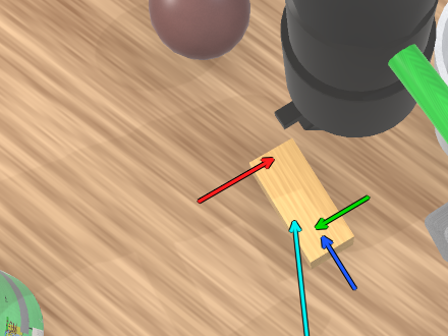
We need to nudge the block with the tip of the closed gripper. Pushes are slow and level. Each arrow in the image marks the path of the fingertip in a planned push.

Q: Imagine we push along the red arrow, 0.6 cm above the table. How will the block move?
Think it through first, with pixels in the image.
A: The push goes from (199, 201) to (271, 159).
In the image, it goes mostly right.
The center of mass is at (301, 204).
The push's line passes above the center of mass.
Pushing right, above the center of mass, turns it clockwise.
Answer: It slides, and turns clockwise by about 35° (seen from above).
